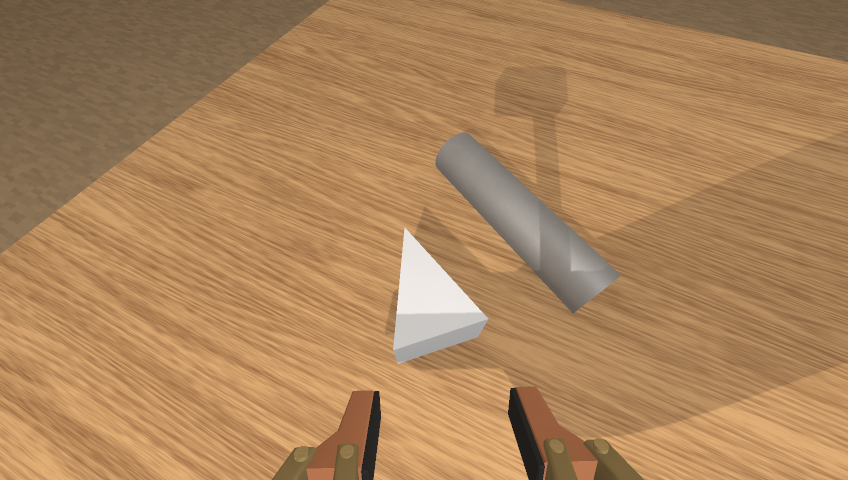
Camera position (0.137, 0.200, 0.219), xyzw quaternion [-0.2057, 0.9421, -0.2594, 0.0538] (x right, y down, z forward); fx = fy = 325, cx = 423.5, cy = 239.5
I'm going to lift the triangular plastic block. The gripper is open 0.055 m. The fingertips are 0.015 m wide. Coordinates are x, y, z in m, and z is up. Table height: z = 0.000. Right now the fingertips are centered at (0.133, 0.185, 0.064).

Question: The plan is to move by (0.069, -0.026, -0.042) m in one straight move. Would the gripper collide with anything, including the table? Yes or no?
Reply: Yes

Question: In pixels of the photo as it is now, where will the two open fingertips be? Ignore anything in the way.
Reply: (310, 315) and (399, 313)

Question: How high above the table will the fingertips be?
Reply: 0.021 m
